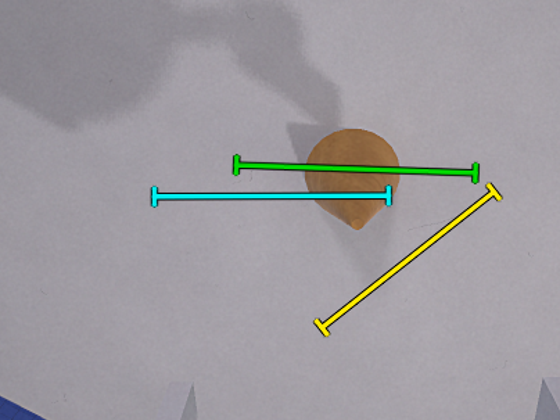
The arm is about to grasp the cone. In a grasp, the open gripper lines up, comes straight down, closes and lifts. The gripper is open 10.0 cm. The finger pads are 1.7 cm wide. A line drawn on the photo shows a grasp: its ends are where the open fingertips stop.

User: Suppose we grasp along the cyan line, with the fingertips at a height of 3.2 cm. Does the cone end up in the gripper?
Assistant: Yes.
